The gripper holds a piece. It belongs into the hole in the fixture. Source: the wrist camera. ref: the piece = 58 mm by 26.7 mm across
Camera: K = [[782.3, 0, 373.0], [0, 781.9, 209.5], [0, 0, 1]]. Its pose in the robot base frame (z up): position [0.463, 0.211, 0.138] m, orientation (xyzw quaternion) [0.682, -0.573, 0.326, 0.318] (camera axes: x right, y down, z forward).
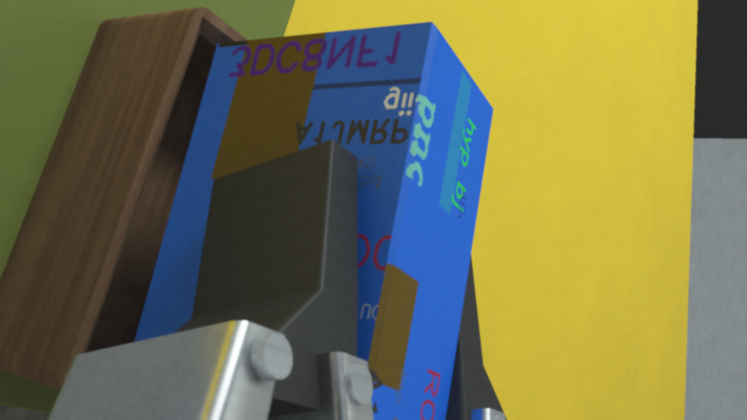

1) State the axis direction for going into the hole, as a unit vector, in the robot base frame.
[0.00, 0.00, -1.00]
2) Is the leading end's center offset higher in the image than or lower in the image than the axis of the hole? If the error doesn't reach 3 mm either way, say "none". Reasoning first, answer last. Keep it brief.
Leading end at (220,233), hole at (210,221)
Gap along the axis ≈ 4.8 mm
Pushed straight in, it lands at (200,231)
Its miss has a component of 11.0 px toward the bottom of the picture
Scale that way ≈ 5.72 px/mm
Offset = 11.0 / 5.72 = 1.9 mm
Answer: none
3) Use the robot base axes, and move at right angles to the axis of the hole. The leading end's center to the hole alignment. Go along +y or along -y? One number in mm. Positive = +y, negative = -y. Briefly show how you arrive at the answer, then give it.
Move toward the bottom of the picture ≈ -1.9 mm, along [-1.00, -0.04, 0.00]
Move to the far side ≈ 1.9 mm, along [0.04, -1.00, 0.00]
y: -1.9 × -0.04 + 1.9 × -1.0 = -1.8 mm
Answer: -1.8
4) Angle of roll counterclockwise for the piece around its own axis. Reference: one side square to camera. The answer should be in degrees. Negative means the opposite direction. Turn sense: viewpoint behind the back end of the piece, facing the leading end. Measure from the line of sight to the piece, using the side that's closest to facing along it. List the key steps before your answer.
Across its leading end, its midline runs from (177,400) to (257,86)
Square to the camera, that would run from (210,400) to (229,69)
So it's rolled about 17° clockwise
Answer: -17
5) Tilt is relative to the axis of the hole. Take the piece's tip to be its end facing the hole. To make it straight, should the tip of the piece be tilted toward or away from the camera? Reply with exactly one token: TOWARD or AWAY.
AWAY
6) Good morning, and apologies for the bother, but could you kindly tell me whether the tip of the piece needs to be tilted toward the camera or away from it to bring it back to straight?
Away
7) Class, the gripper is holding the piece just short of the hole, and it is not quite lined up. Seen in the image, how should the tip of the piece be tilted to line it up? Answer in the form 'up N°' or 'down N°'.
up 3°
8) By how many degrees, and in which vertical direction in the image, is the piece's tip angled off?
3° down
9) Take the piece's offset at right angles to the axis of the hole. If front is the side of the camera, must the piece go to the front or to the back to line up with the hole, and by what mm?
To the back, 1.9 mm.
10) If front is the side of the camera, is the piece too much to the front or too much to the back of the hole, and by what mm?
Too much to the front, 1.9 mm.
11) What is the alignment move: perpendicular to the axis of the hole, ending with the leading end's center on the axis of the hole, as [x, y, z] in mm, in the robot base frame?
[2.0, -1.8, 0.0]
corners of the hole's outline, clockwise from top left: (206,32), (303,106), (213,401), (88,371)
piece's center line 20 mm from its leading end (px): (319,238)
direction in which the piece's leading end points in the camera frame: [-0.88, -0.02, 0.48]
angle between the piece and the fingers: 76 degrees
